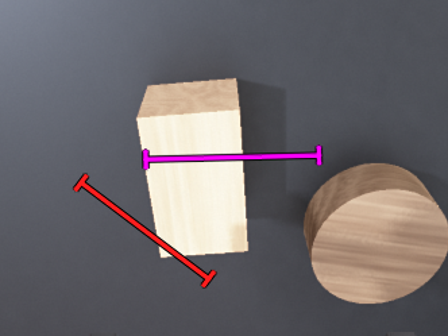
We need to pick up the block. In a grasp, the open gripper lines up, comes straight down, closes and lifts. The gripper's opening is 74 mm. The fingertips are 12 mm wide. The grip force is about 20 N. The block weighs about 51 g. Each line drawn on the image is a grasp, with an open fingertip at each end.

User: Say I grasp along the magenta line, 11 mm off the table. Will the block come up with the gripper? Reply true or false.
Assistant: true
